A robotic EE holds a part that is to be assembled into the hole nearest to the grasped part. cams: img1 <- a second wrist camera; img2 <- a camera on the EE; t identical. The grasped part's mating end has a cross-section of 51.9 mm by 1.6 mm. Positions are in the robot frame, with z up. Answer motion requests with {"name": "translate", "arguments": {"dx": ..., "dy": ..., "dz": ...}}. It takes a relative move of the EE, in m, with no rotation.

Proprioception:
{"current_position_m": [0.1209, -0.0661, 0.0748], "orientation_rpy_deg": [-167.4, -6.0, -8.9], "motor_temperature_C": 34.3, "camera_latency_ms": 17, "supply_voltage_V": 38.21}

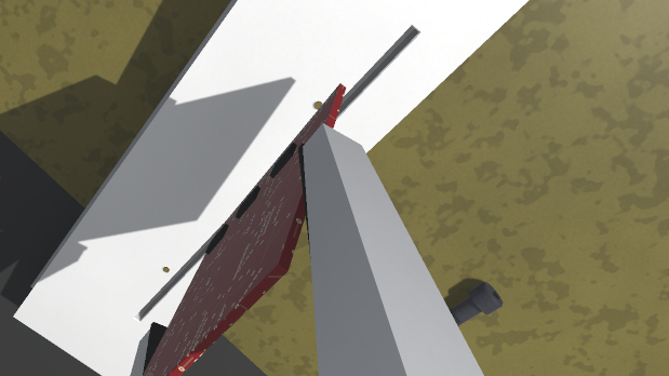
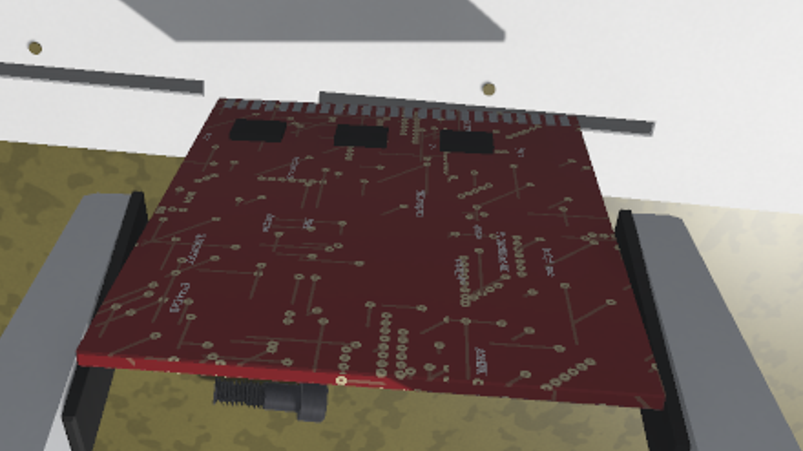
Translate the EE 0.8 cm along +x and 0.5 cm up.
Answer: {"name": "translate", "arguments": {"dx": 0.0080, "dy": 0.0000, "dz": 0.0050}}
